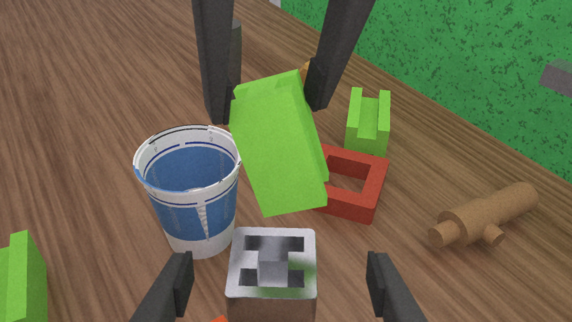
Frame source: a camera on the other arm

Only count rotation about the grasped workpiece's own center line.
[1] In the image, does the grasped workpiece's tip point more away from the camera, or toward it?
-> Away

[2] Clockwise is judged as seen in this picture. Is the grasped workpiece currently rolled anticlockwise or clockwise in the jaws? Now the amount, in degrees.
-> 32° clockwise

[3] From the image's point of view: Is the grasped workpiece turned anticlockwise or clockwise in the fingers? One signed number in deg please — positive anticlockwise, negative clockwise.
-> -32
